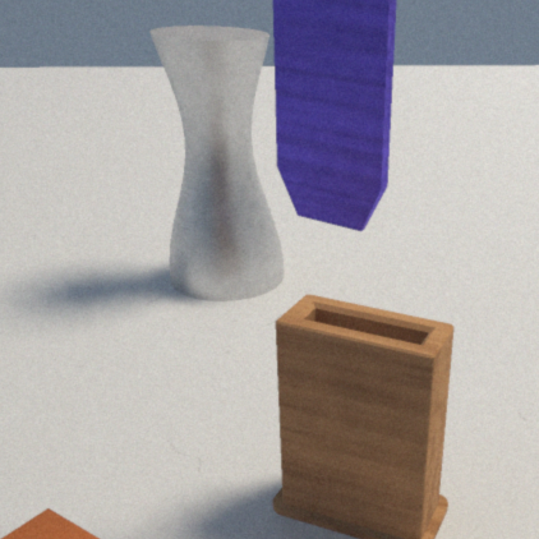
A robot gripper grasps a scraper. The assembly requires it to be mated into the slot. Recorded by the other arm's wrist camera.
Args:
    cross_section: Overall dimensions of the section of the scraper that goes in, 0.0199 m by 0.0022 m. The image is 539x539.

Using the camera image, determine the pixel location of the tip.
[330, 222]

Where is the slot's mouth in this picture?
[365, 322]

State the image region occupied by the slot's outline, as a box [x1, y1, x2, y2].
[301, 304, 429, 342]

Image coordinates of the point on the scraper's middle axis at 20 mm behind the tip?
[331, 100]

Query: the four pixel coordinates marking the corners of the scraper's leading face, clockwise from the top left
[297, 215], [301, 214], [364, 229], [360, 231]

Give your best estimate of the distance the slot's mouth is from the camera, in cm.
13.4 cm

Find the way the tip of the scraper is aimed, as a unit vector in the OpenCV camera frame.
[-0.07, 0.89, 0.45]

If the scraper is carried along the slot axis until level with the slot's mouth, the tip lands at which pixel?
[330, 328]

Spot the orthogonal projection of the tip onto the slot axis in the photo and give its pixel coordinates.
[367, 218]

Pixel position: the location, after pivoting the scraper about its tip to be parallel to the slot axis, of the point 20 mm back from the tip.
[330, 100]

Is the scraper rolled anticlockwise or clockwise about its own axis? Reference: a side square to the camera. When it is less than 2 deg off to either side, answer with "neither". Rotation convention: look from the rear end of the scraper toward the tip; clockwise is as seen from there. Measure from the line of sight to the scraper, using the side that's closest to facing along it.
Clockwise

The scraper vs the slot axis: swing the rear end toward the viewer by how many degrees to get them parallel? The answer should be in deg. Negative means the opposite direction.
0

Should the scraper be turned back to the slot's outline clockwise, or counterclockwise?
counterclockwise

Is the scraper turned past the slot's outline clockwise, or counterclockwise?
clockwise

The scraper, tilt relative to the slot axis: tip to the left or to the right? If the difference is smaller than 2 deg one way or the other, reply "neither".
neither

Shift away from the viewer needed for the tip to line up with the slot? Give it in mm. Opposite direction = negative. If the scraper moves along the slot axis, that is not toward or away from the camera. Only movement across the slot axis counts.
2

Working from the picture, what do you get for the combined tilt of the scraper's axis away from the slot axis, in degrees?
1 deg
